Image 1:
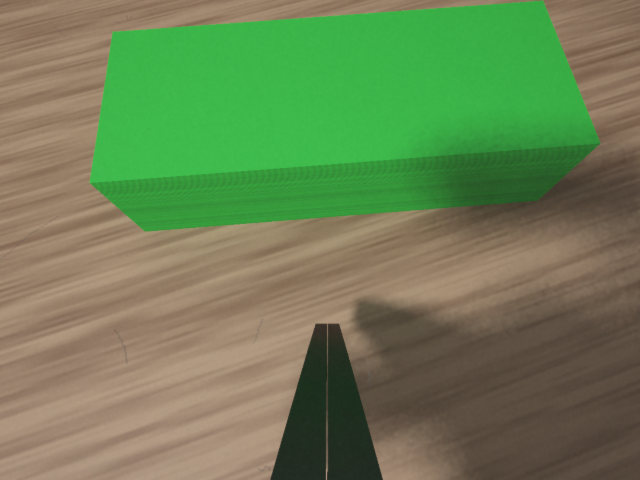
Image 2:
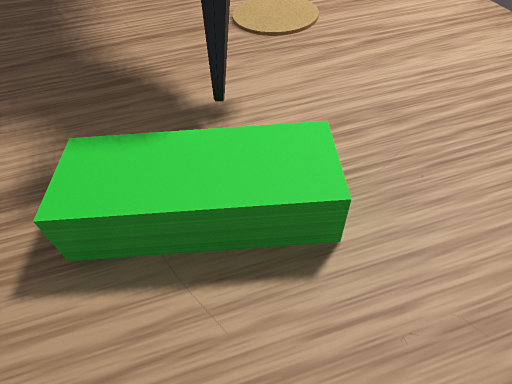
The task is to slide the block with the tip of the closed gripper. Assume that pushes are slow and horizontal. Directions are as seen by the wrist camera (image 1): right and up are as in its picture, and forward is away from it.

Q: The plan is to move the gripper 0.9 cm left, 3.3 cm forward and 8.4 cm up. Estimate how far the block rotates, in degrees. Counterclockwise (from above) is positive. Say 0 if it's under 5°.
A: -22
